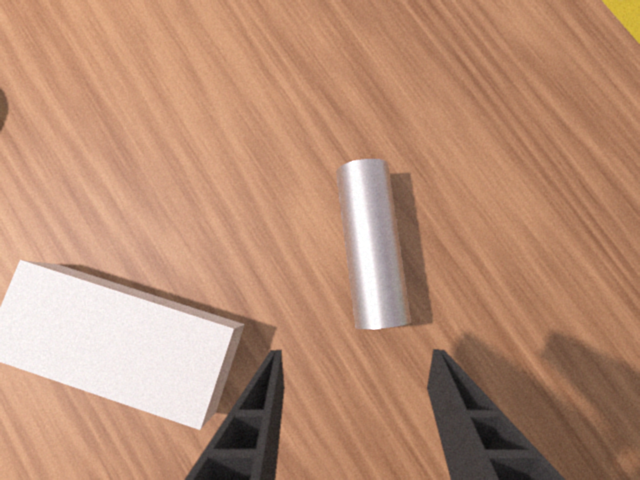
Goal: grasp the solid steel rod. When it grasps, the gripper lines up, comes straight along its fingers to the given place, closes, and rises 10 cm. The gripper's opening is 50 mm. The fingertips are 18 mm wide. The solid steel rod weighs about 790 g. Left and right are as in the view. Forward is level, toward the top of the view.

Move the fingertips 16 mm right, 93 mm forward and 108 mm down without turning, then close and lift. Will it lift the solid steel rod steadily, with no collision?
No

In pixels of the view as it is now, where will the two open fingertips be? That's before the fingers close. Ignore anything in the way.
[327, 190] and [403, 189]
